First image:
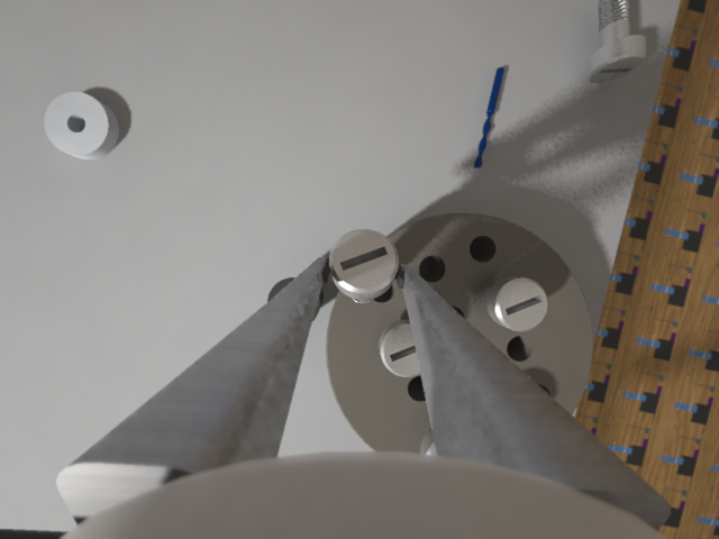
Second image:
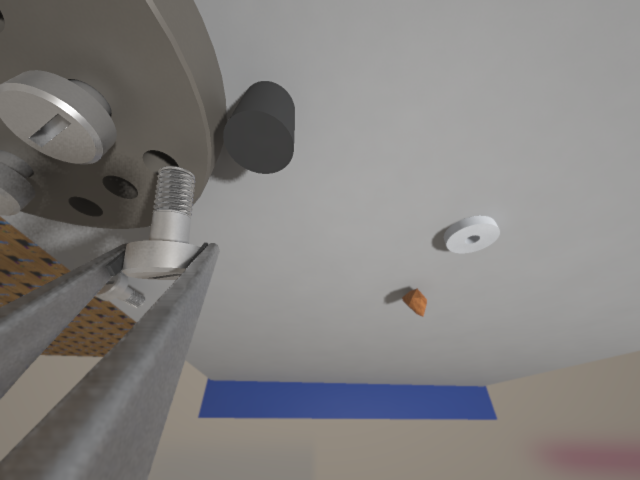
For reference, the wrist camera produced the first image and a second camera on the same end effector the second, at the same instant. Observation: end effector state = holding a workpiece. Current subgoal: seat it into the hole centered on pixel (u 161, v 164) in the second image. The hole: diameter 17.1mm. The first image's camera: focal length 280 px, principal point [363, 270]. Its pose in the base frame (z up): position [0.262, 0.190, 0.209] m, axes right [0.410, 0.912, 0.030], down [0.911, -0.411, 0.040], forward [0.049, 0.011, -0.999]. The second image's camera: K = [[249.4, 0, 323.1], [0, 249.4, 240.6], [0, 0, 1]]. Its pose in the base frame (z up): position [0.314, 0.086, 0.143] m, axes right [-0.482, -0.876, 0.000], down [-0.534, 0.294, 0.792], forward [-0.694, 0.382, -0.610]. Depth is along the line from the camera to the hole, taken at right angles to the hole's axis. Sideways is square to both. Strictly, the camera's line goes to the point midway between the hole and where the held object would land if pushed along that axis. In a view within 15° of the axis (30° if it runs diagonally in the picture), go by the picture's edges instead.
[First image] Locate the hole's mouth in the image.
[381, 289]
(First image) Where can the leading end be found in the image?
[362, 291]
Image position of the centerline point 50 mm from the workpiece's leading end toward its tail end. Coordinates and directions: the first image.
[364, 258]
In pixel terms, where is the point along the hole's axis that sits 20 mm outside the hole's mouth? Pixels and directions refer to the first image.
[384, 293]
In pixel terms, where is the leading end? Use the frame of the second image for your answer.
[177, 174]
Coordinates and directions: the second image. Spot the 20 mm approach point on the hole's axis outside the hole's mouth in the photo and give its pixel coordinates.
[144, 190]
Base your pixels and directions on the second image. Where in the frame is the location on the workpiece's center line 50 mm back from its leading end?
[165, 276]
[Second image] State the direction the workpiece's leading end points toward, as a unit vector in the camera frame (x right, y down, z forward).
[-0.04, -0.97, 0.26]
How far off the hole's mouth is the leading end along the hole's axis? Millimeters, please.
9.3 mm
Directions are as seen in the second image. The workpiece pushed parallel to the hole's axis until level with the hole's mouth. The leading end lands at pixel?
[184, 162]
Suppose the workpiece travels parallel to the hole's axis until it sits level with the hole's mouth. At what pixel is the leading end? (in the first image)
[362, 289]
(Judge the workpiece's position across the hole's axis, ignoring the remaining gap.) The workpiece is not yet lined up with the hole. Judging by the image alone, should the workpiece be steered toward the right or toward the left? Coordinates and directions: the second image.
Toward the left
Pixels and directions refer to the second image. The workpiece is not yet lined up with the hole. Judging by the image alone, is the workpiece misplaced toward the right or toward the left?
Toward the right
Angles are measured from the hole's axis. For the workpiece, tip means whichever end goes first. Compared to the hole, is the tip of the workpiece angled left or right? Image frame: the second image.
Left.
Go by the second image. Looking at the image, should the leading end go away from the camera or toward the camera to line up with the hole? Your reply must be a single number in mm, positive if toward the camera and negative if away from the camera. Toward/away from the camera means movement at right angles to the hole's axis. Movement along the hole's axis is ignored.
-9.4
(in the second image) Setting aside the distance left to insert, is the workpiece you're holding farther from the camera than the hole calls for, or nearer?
Nearer
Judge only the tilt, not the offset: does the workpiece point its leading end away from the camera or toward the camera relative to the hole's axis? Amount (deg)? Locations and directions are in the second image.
Toward, 14.6°
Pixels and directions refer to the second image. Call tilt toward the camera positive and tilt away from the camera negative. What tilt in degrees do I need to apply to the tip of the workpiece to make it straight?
-14.6°
